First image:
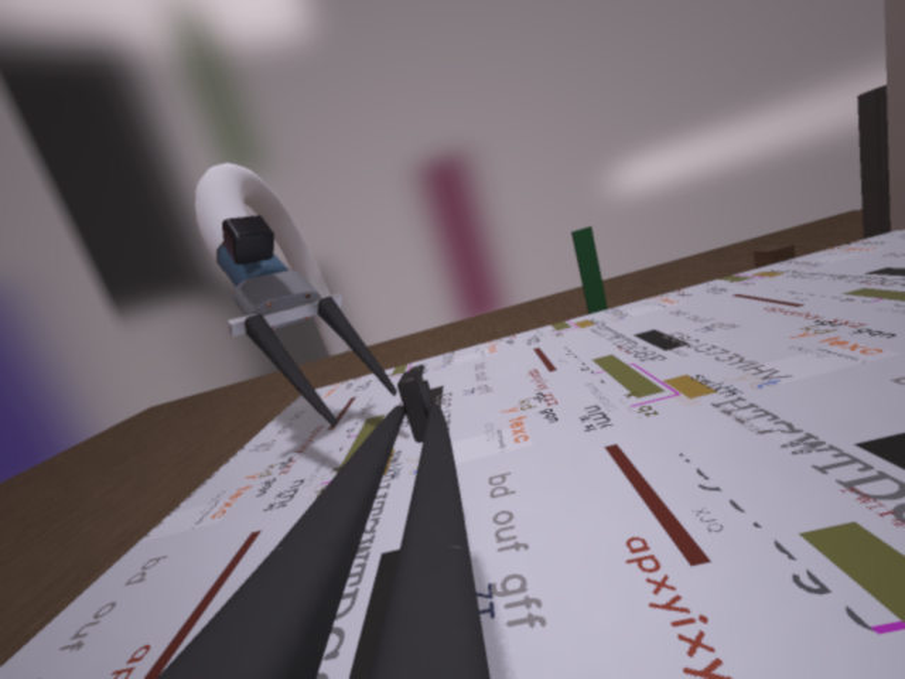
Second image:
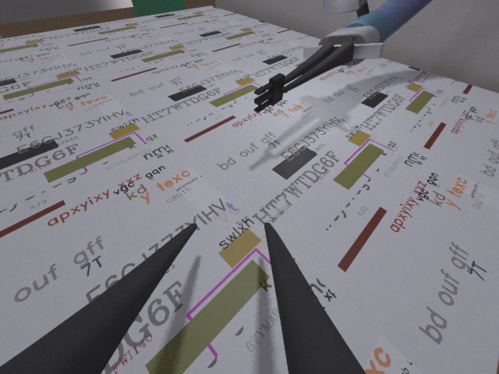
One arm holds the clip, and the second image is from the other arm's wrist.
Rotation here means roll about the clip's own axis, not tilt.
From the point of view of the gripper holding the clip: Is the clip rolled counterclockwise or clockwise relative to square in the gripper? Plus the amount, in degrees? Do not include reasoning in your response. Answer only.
15° counterclockwise
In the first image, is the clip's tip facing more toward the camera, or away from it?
Away
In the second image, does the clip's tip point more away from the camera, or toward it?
Toward
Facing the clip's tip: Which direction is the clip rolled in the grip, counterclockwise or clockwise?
Clockwise
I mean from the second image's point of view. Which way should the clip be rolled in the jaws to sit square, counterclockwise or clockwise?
Counterclockwise
